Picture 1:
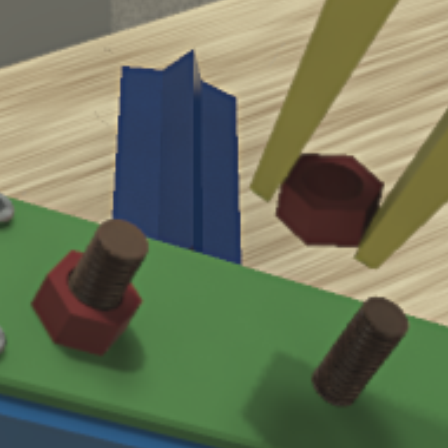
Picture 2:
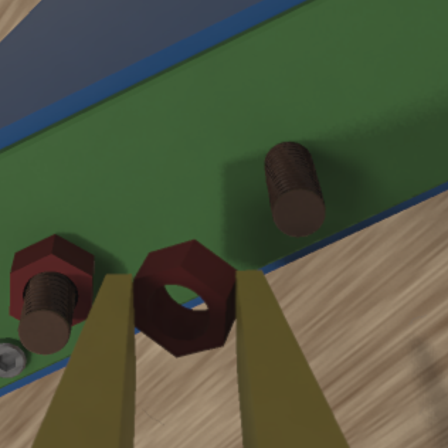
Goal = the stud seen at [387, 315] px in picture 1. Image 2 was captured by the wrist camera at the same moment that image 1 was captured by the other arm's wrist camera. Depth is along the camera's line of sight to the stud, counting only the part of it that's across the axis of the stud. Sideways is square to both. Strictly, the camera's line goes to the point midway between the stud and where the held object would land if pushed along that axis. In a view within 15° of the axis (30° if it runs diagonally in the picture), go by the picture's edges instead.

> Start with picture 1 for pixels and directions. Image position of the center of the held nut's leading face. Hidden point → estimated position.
(325, 219)

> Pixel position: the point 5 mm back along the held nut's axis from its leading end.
(331, 191)

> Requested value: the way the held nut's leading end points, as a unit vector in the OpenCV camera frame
[-0.13, 0.81, 0.57]

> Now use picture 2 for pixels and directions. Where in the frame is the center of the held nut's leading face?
(193, 283)

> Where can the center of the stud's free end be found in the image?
(299, 214)

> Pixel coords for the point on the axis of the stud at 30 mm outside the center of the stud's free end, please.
(325, 330)

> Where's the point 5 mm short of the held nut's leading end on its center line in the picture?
(182, 304)

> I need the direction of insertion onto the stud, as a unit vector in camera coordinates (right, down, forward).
[-0.03, -0.29, 0.96]

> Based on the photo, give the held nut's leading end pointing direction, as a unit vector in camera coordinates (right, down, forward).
[0.29, -0.36, 0.89]

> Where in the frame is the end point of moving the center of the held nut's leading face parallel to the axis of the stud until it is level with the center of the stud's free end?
(191, 242)

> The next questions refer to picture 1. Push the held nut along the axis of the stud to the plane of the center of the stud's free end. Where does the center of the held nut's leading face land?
(290, 271)

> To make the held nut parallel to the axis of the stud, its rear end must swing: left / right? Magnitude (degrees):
right, 17.8 degrees

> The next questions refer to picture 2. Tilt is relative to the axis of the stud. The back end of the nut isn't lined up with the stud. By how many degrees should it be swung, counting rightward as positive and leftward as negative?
+18.7°

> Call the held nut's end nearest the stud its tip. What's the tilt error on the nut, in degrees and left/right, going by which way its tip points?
18.7° right
